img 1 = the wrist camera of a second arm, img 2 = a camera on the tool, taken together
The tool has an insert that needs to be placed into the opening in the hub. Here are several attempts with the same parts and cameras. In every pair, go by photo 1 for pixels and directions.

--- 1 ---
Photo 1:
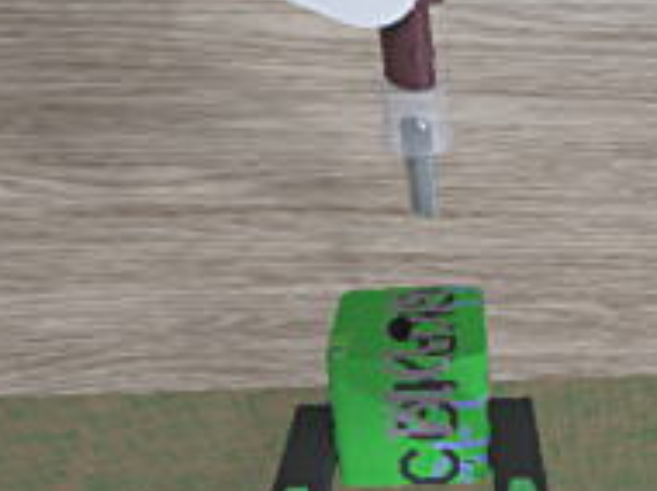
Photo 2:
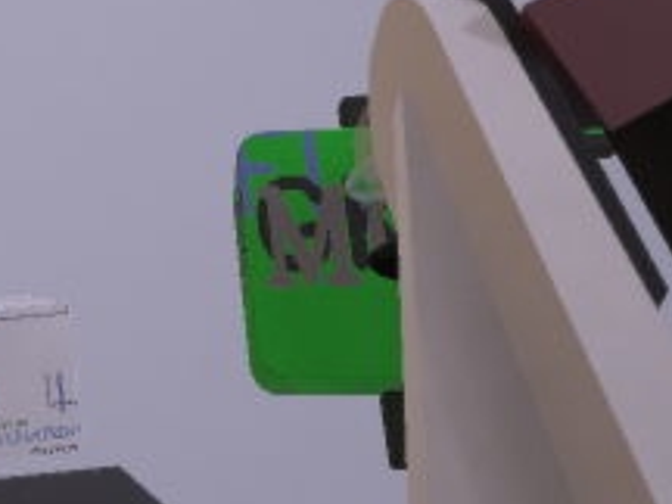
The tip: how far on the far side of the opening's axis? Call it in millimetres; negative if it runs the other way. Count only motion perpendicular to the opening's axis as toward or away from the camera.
5.1

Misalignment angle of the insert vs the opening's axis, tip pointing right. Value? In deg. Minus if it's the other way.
3.1

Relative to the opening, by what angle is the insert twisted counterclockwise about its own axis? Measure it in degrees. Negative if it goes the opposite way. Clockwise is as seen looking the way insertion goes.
26.1
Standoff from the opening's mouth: 24.4 mm

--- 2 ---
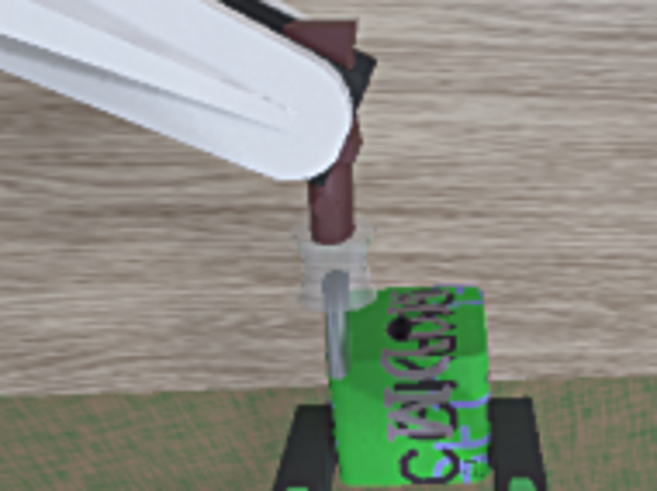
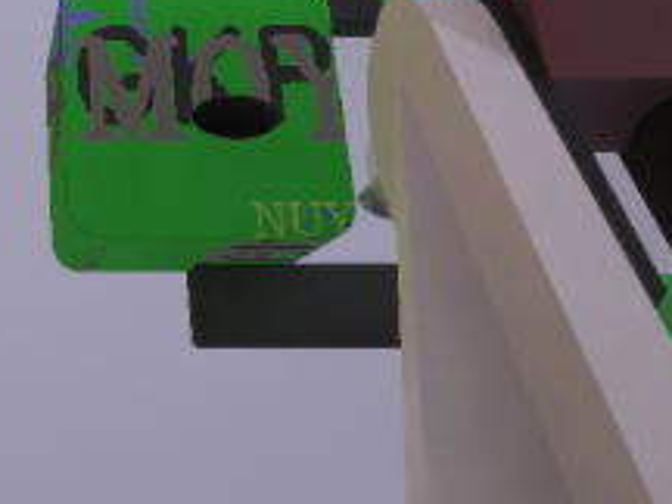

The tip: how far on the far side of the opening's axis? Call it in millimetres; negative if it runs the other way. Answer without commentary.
-16.7

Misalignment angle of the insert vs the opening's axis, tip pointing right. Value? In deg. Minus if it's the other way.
-2.8

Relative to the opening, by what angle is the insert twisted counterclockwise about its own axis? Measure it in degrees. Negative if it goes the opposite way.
0.0
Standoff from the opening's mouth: 1.4 mm

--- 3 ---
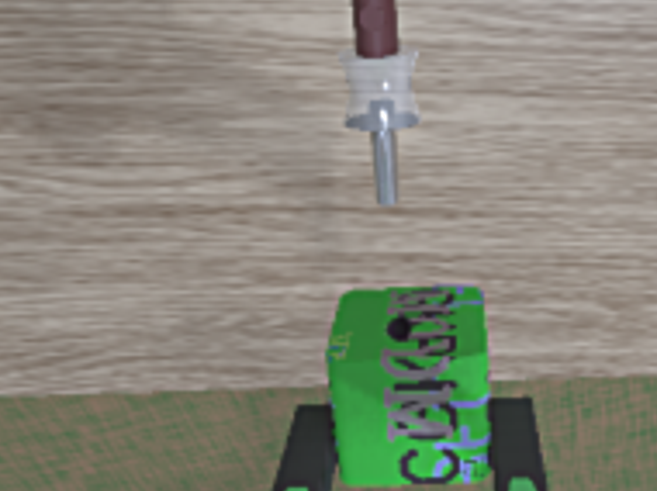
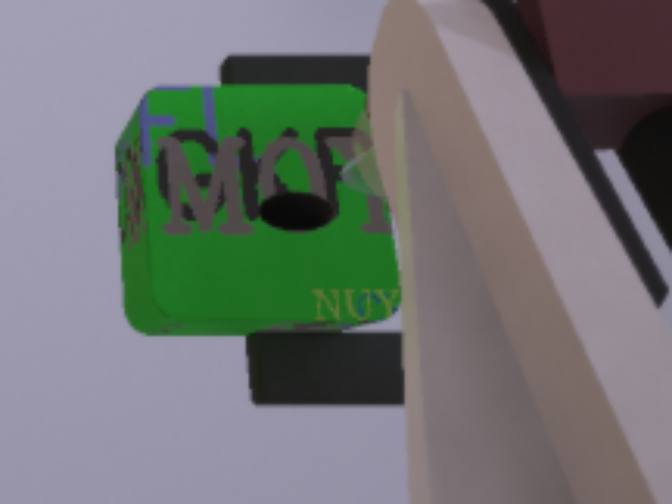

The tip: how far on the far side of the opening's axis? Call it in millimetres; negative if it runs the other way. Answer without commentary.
-2.9

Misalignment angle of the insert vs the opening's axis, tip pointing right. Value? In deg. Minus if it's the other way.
-0.1

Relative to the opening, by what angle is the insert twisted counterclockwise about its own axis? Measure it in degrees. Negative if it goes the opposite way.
0.5
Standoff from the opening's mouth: 29.3 mm

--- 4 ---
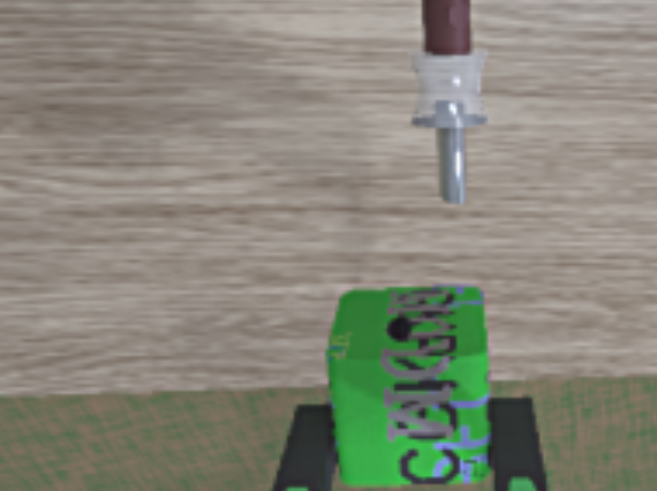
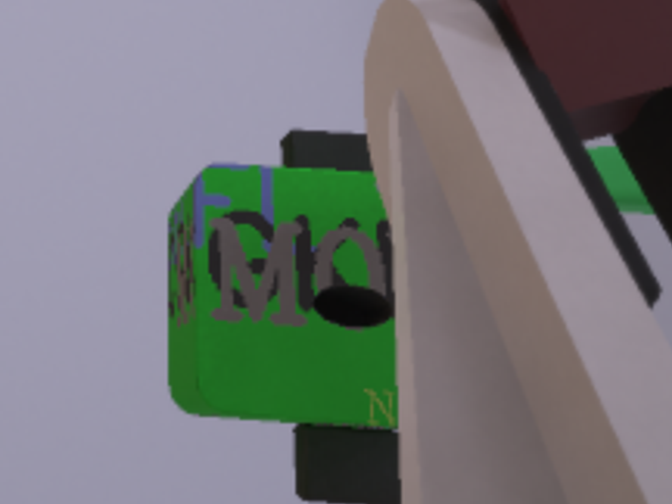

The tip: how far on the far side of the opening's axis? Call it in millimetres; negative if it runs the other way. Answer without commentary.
-1.7

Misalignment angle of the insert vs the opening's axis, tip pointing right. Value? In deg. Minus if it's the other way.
-0.2

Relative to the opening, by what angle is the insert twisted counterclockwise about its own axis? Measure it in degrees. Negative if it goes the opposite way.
17.1
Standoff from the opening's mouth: 28.4 mm
